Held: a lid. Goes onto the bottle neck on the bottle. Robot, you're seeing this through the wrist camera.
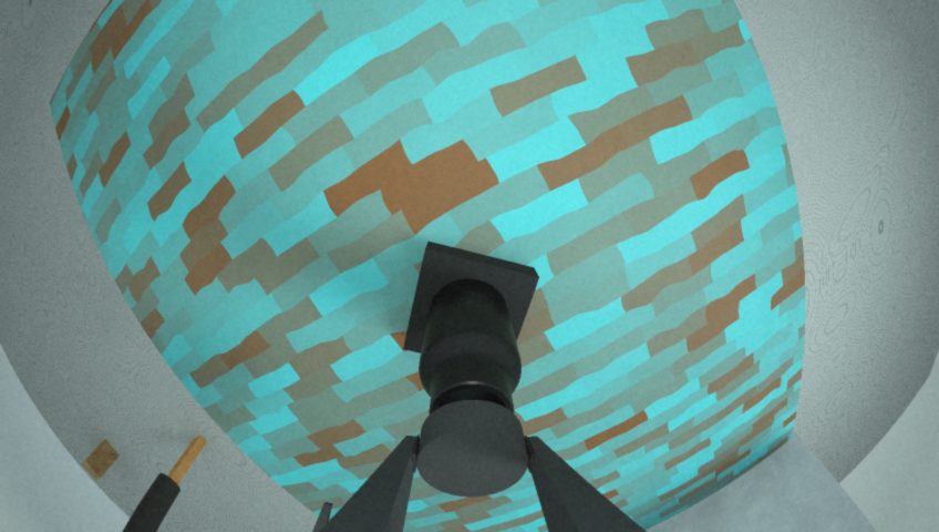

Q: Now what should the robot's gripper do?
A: It's lined up and straight, so push it straight on.
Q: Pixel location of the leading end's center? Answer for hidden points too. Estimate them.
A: (471, 437)
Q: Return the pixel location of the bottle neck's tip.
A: (471, 415)
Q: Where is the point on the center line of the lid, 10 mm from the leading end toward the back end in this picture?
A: (472, 453)
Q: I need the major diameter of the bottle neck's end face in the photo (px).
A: 82
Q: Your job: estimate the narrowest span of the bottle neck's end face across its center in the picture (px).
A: 58
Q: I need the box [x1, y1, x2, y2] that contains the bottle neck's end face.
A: [430, 384, 512, 442]
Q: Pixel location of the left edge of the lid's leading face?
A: (420, 437)
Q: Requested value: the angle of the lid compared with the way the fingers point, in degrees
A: 20
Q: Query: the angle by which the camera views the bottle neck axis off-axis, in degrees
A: 43
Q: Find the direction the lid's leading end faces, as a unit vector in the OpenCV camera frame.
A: [-0.02, -0.32, 0.95]
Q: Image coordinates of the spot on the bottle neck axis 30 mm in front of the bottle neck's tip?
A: (473, 461)
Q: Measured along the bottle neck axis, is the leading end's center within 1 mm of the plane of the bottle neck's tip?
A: no
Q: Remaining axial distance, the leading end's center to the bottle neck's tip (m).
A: 0.0155 m
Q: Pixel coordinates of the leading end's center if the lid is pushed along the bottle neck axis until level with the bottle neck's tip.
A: (471, 414)
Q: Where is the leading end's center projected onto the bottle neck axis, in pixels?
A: (472, 437)
